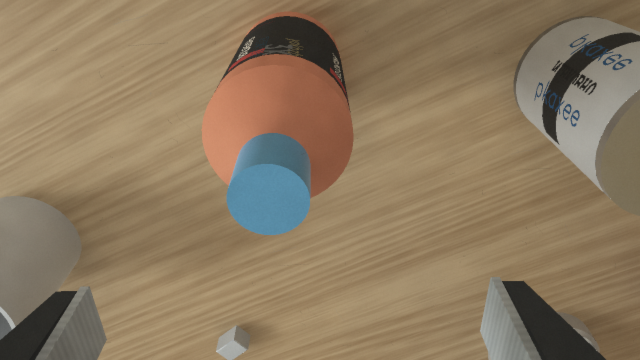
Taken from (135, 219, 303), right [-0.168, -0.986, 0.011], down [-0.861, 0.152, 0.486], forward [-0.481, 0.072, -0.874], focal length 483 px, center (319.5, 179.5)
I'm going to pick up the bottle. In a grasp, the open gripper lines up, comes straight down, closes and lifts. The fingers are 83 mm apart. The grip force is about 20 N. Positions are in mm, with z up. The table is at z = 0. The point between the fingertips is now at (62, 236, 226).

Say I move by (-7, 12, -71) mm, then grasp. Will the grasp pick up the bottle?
Yes.
